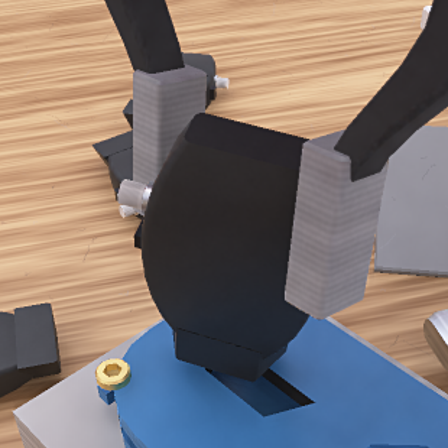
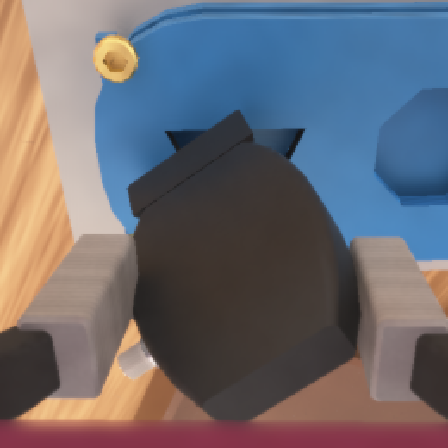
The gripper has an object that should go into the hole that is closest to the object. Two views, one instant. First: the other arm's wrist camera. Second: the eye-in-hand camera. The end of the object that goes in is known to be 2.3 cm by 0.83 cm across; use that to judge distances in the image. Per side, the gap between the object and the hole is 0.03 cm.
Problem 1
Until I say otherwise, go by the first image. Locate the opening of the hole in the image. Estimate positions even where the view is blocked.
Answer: (251, 379)
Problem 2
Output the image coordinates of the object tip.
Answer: (221, 354)
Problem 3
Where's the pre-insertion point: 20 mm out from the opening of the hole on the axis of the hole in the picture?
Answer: (250, 300)
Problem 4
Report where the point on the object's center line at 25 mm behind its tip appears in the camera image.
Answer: (232, 268)
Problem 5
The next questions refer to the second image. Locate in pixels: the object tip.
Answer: (195, 165)
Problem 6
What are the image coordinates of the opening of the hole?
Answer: (236, 154)
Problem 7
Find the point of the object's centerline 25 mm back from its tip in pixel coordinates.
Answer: (226, 245)
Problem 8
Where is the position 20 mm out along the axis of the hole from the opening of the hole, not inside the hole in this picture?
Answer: (241, 211)
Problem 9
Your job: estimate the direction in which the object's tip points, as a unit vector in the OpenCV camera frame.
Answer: [-0.27, -0.63, 0.73]
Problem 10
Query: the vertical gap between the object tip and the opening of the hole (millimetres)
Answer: 2.1 mm
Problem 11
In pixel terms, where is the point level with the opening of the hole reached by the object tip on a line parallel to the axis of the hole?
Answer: (195, 160)
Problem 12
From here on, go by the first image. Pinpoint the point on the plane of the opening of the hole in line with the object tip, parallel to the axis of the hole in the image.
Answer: (221, 361)
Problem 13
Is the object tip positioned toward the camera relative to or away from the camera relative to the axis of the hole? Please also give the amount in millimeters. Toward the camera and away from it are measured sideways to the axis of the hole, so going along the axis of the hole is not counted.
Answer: Away, 4.8 mm
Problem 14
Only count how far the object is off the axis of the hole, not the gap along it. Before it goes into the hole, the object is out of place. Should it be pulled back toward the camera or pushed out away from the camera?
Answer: Pulled back
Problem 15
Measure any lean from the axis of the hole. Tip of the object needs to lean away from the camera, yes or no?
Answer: No
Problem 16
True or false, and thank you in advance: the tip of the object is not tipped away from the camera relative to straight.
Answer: False
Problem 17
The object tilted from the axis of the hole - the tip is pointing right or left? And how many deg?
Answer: Left, 6°
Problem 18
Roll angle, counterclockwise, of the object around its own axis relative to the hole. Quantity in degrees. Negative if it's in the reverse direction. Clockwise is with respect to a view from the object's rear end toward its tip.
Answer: +31
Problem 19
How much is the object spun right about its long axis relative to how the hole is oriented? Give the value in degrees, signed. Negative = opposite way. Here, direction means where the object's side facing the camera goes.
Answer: +31
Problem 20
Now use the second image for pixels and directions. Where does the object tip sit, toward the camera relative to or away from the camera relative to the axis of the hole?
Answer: Away
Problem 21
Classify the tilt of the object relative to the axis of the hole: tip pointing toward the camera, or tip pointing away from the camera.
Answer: Toward
